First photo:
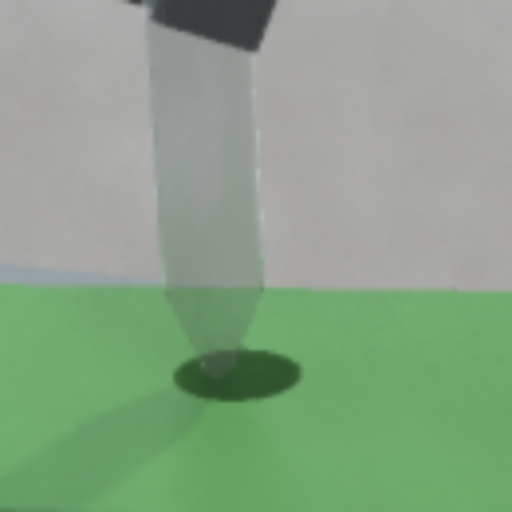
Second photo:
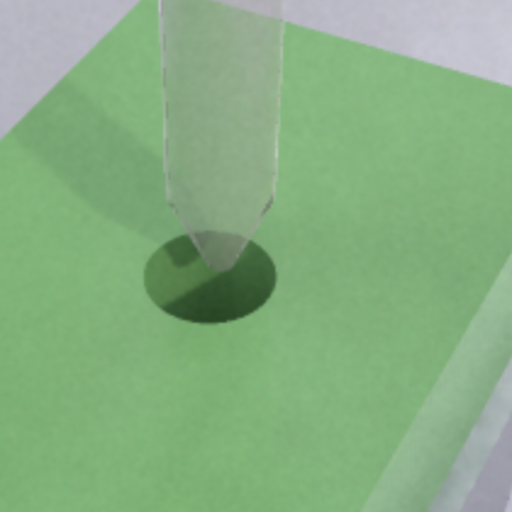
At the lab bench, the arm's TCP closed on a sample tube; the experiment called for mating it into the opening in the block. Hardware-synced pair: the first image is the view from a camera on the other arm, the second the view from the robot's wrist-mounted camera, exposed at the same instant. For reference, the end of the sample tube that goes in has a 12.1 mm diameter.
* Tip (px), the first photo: (218, 372)
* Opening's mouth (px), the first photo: (237, 374)
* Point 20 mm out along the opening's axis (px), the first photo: (229, 217)
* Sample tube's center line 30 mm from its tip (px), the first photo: (204, 133)
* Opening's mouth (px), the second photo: (209, 275)
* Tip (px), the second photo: (220, 262)
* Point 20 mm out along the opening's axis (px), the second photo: (209, 135)
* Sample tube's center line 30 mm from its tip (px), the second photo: (221, 38)
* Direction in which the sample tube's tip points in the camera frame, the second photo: [0.04, 0.61, 0.79]
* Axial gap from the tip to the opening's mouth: 0.2 mm
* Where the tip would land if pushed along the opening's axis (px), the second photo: (220, 263)
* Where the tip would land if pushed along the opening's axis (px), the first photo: (218, 373)
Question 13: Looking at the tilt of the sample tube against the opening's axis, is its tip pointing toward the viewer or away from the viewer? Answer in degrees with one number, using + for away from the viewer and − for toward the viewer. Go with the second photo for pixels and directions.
0
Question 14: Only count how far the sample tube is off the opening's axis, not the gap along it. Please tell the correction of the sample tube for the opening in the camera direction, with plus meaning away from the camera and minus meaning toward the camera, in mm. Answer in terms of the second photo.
-2.0 mm
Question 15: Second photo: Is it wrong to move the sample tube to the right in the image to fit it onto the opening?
Yes
